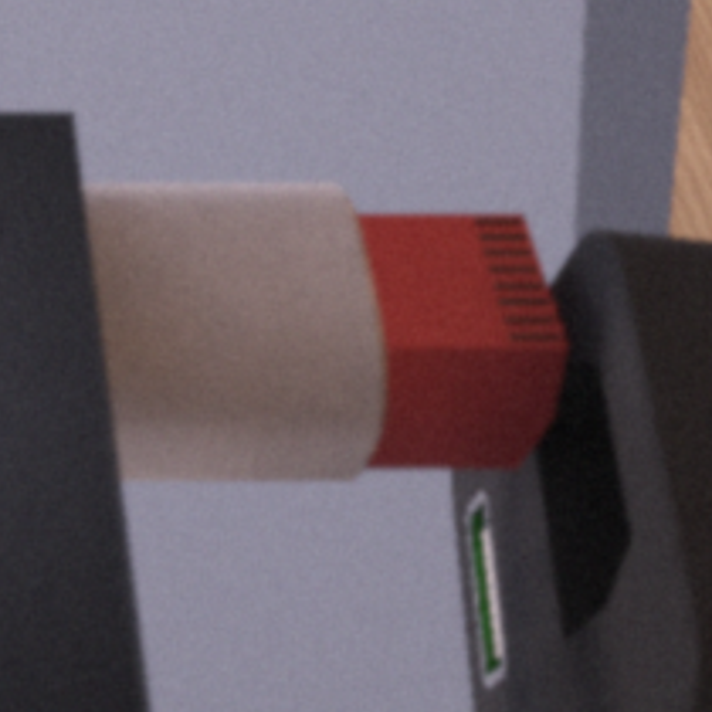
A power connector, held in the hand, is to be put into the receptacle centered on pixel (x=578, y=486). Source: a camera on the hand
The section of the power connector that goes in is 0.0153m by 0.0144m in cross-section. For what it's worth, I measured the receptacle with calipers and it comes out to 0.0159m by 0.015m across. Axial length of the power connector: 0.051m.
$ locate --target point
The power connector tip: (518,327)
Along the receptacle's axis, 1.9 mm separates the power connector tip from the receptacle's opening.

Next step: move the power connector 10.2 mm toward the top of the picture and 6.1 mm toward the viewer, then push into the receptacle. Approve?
No. That move goes the wrong way. Tilt the power connector's tail end 6 degrees toward the top of the picture and 4 degrees away from the viewer, pivoting on its tip. Twist it 4 degrees clockwise, as seen from its tail end. Move the power connector 10.2 mm toward the bottom of the picture and 6.1 mm toward the viewer. Then guide it straight in.
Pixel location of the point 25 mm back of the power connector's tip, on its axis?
(186,327)
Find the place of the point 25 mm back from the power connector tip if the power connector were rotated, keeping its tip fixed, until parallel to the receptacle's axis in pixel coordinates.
(184,292)
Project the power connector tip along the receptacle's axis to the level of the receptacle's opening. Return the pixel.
(545,330)
